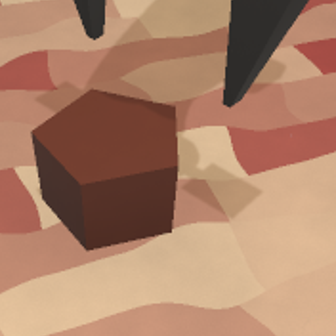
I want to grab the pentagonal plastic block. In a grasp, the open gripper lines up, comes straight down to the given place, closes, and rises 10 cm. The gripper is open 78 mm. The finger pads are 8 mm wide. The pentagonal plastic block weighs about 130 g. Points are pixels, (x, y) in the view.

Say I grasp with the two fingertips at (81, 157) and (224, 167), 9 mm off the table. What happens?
A finger hits the pentagonal plastic block on the way in.
